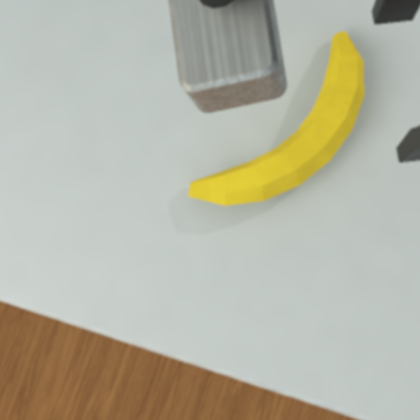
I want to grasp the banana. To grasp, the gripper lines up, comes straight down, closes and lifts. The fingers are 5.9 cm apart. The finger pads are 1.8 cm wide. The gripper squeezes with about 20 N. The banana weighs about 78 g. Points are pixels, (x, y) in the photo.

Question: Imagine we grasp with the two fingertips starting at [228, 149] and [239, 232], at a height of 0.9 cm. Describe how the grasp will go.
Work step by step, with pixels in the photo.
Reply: Way in: clear.
The fingers overlap it by 1.6 cm from their tips.
Width at the pads: 2.7 cm
Once gripped, the pads press on it about 5° from head-on.
Weight: about 78 g
Center of mass: [301, 136], 6.1 cm horizontally from the middle of where it's gripped
The pads can hold that.
Answer: It's held firmly, and lifts cleanly.
